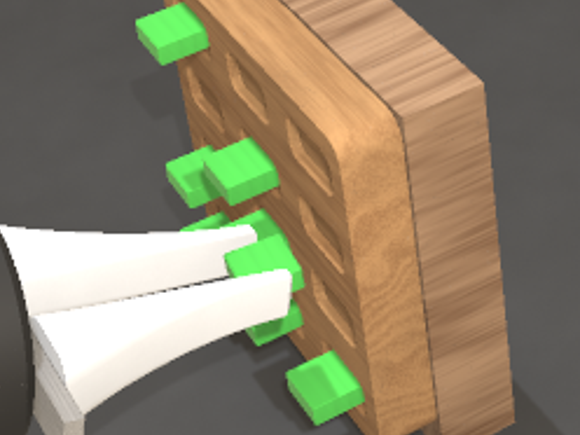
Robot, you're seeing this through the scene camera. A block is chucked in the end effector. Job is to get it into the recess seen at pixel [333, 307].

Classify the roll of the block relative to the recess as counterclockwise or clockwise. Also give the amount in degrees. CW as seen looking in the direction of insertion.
Counterclockwise, 1°
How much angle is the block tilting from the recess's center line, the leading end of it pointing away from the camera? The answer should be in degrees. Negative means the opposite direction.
-5
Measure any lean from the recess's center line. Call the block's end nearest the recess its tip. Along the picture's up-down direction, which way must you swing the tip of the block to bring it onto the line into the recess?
Upward
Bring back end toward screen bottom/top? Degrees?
Toward screen bottom, 4°
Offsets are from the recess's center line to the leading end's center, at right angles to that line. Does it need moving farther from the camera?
Yes.
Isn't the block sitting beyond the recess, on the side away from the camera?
No
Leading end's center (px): [292, 259]
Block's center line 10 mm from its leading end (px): [264, 270]
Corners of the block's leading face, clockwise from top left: [280, 234], [302, 269], [305, 285], [283, 250]
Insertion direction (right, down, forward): [0.87, -0.33, 0.36]
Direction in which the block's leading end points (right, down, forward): [0.92, -0.29, 0.27]
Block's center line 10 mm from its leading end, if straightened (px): [265, 272]
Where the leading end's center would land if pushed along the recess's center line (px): [315, 249]
